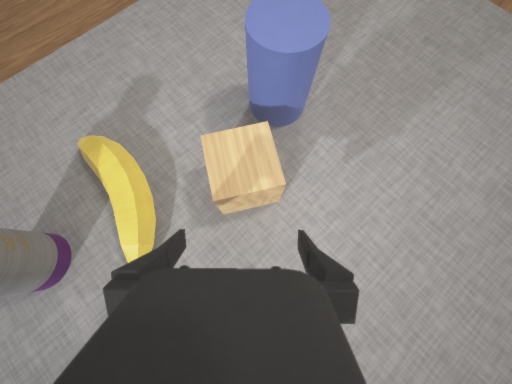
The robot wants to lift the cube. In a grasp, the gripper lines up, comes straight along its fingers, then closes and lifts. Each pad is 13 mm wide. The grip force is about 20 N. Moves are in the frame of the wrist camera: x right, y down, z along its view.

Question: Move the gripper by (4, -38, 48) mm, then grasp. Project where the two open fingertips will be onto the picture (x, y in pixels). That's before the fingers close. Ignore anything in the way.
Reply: (208, 182) and (292, 182)

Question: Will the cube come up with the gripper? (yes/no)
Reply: yes

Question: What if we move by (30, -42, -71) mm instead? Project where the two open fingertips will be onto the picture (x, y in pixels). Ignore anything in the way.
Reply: (210, 155) and (432, 156)

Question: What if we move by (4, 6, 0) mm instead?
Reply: (192, 247) and (303, 248)

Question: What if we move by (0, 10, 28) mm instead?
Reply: (197, 243) and (290, 244)

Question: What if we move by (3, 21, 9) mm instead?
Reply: (194, 266) and (299, 267)

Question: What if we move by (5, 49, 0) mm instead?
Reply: (194, 313) and (306, 314)

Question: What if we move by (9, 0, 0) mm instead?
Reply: (199, 238) and (311, 238)

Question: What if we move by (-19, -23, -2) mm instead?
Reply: (154, 203) and (267, 203)

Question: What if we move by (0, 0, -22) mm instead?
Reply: (172, 246) and (305, 247)
